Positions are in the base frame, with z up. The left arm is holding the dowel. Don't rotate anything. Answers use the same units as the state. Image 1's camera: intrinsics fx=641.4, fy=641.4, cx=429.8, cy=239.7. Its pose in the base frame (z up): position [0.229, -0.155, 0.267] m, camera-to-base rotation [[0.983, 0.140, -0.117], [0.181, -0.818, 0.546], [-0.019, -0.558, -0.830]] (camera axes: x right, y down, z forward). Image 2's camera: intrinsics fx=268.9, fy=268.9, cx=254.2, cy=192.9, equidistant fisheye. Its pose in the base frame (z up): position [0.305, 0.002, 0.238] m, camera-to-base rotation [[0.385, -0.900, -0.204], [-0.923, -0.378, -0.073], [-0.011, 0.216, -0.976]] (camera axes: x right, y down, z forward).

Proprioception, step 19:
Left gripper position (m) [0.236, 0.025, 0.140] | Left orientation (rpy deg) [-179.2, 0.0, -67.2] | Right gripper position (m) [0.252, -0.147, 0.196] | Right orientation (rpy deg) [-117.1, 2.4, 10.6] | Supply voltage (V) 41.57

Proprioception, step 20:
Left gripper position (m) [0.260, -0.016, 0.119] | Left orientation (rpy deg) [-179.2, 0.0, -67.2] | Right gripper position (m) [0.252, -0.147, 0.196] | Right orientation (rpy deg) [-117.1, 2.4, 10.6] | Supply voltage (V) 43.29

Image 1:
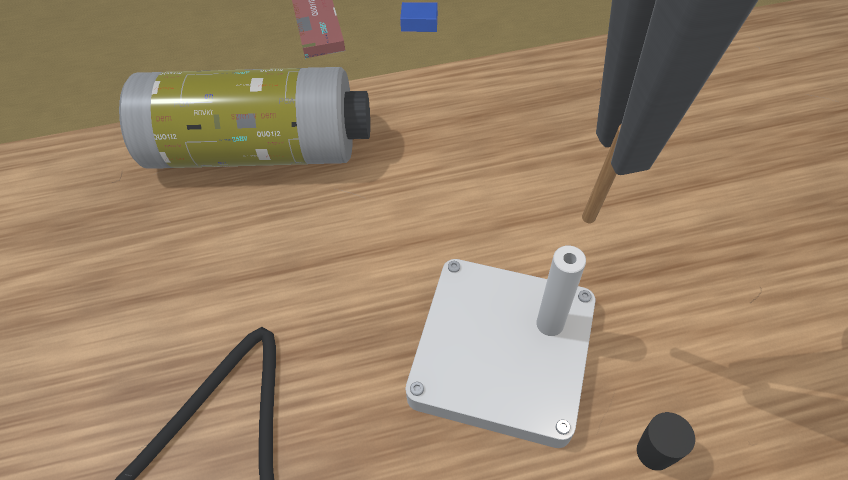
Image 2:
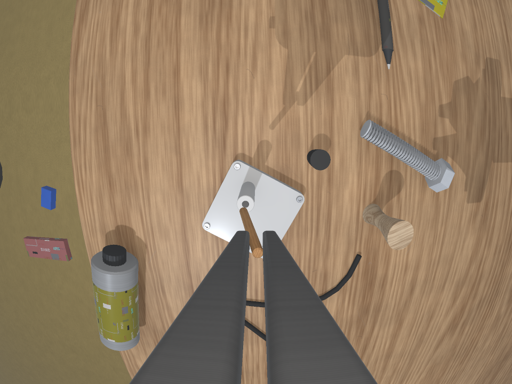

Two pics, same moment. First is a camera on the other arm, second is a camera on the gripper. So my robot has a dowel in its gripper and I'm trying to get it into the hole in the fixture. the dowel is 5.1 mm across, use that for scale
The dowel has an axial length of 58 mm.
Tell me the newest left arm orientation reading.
[-179.2, 0.0, -67.2]
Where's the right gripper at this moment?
[0.252, -0.147, 0.196]
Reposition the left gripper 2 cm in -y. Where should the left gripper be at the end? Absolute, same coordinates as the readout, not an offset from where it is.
[0.260, -0.036, 0.119]
